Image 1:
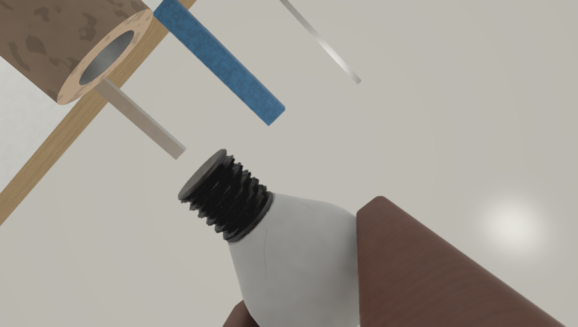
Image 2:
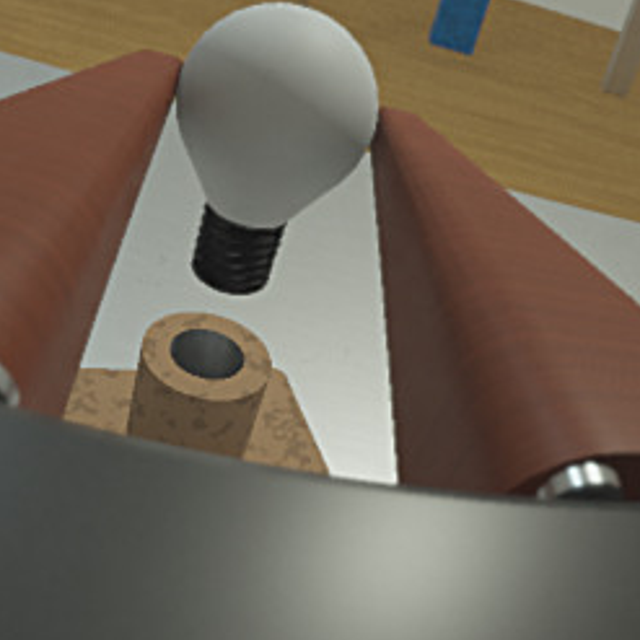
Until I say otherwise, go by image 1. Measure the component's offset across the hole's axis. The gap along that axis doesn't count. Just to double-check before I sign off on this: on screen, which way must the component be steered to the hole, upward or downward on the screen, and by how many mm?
Upward, 5 mm
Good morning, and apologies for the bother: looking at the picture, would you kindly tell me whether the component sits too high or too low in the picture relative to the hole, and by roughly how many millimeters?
Too low, by 5 mm
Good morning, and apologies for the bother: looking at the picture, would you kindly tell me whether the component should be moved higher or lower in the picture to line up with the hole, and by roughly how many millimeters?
Higher, by 5 mm
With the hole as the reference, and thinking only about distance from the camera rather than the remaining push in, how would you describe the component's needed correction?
Further from the camera
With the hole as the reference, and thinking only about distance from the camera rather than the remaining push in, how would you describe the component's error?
Closer to the camera than the target
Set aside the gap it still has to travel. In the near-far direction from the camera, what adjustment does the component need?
Move it farther from the camera.
